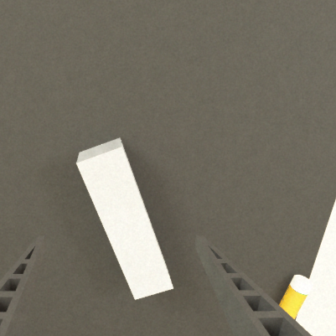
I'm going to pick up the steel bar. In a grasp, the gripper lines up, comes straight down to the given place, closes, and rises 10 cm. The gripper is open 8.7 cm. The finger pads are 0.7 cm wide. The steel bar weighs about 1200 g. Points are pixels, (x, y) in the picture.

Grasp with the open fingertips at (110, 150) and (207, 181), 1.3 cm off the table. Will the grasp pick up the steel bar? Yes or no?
No
